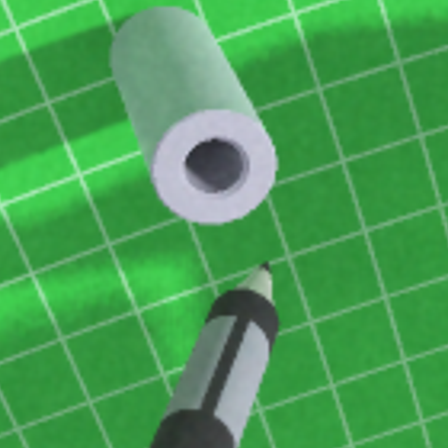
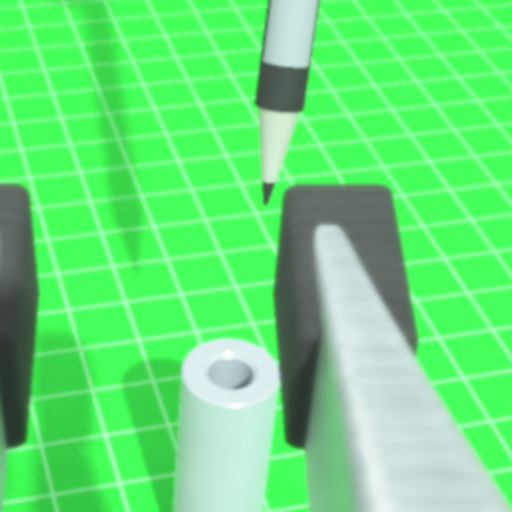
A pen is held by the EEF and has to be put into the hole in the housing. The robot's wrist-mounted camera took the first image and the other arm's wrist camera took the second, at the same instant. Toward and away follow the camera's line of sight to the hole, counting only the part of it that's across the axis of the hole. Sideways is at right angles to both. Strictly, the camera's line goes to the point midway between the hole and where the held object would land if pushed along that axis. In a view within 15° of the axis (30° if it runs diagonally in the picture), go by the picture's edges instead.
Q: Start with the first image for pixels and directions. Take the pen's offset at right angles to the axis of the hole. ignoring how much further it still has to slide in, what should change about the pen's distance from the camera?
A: make it farther
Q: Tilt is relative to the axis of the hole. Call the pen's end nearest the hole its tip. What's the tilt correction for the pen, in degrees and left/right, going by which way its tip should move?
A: 17° left
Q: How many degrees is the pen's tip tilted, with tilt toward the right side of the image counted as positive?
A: 17°
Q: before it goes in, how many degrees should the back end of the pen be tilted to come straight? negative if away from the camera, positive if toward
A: -10°
